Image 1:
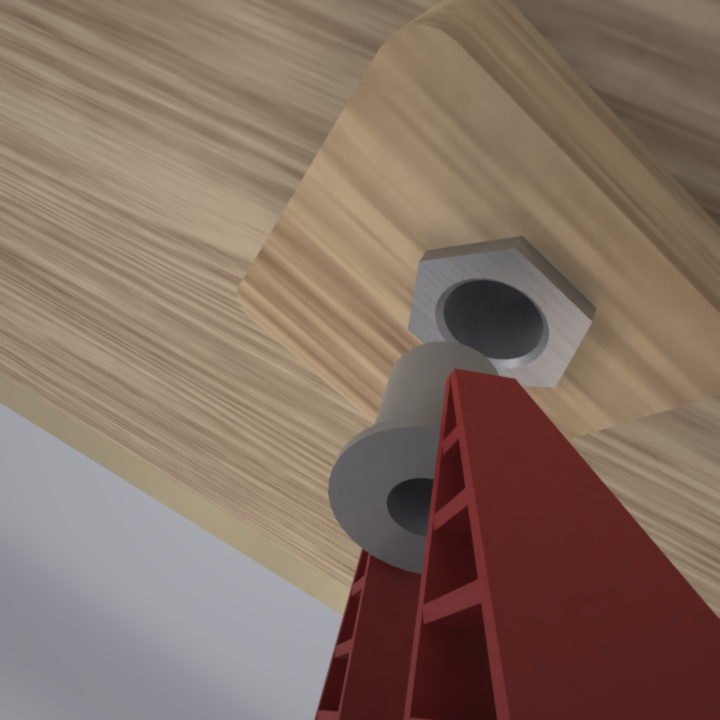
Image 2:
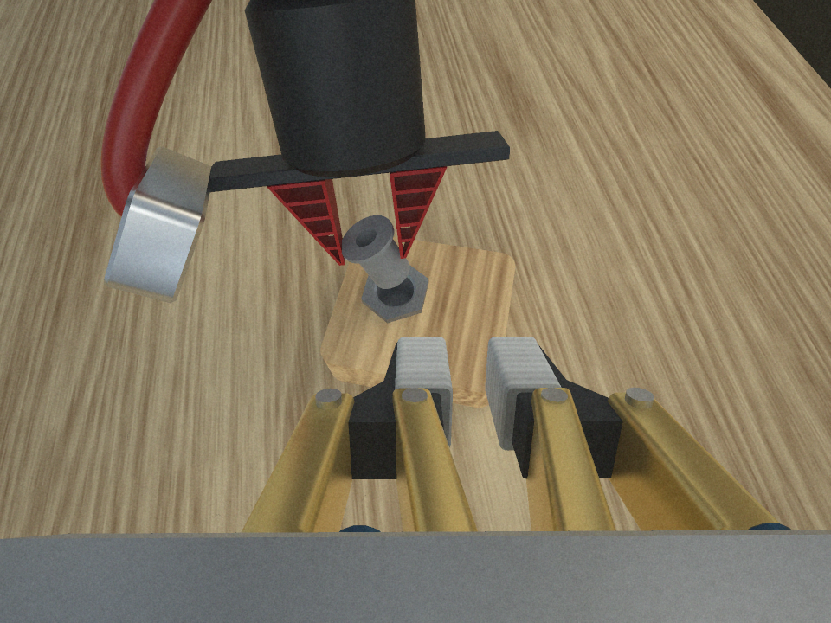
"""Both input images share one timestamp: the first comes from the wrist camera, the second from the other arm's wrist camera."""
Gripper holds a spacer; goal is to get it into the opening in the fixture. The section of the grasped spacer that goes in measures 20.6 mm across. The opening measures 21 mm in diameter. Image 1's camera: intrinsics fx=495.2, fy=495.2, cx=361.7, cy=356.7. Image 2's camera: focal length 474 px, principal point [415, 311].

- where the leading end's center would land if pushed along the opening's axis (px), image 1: [479, 320]
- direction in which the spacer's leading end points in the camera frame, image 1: [0.22, -0.50, 0.84]
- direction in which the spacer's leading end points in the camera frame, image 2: [0.40, 0.53, 0.75]
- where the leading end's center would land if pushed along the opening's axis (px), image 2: [395, 292]
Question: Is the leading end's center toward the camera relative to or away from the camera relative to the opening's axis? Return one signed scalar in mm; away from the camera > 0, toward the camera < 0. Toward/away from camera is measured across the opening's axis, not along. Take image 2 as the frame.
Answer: -2.3
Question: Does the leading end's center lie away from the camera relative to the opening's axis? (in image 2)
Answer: no
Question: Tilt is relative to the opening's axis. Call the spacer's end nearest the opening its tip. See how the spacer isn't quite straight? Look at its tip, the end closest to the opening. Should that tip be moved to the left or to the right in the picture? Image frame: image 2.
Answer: Left
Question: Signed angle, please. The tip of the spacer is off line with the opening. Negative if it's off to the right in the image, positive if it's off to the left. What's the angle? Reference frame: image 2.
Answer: -19°
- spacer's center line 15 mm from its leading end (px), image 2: [378, 254]
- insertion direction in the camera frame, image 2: [0.05, 0.47, 0.88]
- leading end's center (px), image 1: [444, 390]
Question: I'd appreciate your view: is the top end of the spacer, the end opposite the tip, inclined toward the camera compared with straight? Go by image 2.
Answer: No
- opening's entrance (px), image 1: [489, 326]
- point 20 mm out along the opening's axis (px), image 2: [391, 269]
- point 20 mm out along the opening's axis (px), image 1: [456, 395]
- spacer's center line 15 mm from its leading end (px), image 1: [436, 444]
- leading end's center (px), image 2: [391, 272]
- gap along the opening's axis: 20.6 mm
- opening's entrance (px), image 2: [395, 288]
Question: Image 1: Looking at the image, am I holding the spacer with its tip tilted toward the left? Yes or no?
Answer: Yes
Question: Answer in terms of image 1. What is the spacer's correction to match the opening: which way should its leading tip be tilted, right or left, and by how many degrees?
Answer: Right, 11 degrees
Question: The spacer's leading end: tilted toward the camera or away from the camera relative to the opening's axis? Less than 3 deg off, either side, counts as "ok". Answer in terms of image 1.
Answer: away
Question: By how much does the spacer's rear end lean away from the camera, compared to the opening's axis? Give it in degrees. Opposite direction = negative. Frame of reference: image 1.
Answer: -19
